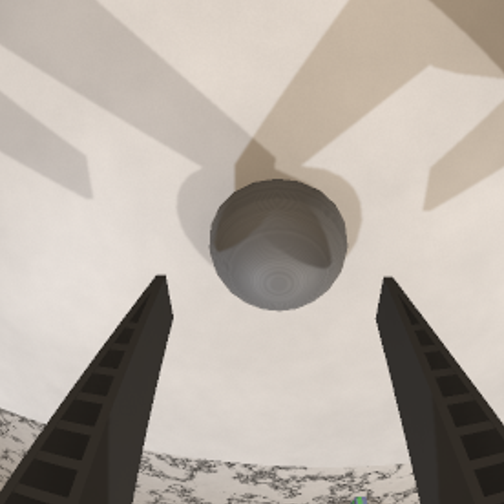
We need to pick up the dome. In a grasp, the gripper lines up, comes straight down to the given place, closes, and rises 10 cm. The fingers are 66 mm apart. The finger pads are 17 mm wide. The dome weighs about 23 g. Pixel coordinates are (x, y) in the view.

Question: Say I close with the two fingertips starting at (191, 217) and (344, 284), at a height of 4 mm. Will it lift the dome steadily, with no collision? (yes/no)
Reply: yes
